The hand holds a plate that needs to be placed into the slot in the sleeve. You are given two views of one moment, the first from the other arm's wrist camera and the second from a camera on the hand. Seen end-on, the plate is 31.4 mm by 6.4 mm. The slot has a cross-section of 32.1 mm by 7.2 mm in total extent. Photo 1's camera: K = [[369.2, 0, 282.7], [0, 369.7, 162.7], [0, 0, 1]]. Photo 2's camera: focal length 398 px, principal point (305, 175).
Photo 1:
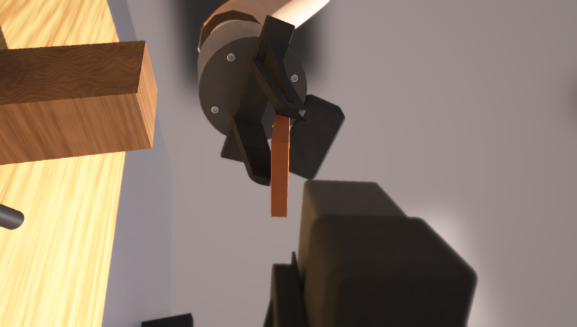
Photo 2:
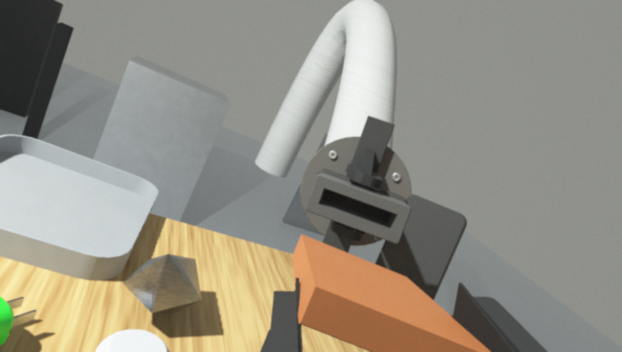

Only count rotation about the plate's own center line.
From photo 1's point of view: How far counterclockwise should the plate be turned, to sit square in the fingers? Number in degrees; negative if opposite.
-20
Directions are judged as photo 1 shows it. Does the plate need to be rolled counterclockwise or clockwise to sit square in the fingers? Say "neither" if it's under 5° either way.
Clockwise
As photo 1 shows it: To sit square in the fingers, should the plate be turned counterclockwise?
No
